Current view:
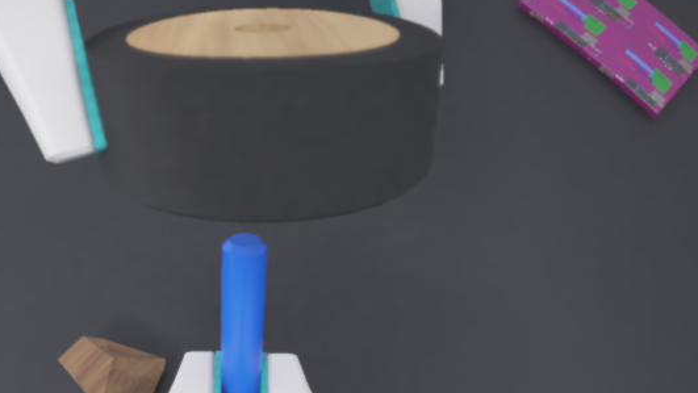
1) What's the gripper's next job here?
Swing the held roller's tail end 3° to the right and 4° further from the camera, pivoting on its leading end. Move the held roller 2.4 mm to the left and 4.3 mm further from the camera. Then push it straight on.
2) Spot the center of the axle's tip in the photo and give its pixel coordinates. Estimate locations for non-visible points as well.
[244, 240]
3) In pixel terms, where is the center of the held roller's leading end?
[265, 148]
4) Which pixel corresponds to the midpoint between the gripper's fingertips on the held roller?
[270, 115]
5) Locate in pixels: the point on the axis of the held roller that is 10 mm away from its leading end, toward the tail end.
[263, 78]
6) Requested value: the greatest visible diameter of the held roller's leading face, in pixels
331
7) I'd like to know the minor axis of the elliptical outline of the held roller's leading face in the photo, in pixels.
125
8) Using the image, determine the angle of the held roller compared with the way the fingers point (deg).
27
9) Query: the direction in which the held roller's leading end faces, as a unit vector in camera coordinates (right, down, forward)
[0.02, 0.80, 0.61]
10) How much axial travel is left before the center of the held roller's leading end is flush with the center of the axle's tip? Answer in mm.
16.0 mm
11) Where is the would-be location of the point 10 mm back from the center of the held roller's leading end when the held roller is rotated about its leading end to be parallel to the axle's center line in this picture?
[268, 76]
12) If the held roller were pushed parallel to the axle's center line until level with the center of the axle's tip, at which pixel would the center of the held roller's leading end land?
[260, 253]
